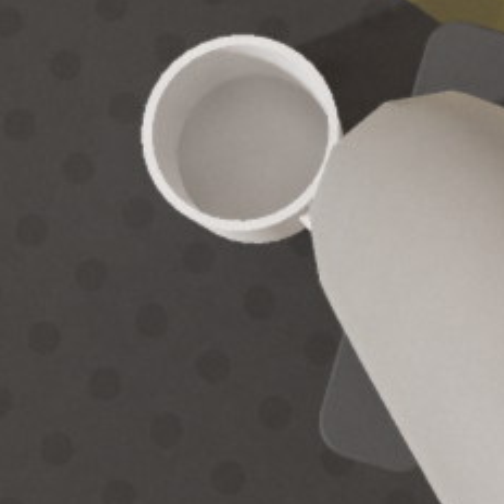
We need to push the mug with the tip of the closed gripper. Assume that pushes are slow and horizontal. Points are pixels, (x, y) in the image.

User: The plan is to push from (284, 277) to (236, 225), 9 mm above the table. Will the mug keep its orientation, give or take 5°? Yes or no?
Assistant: No
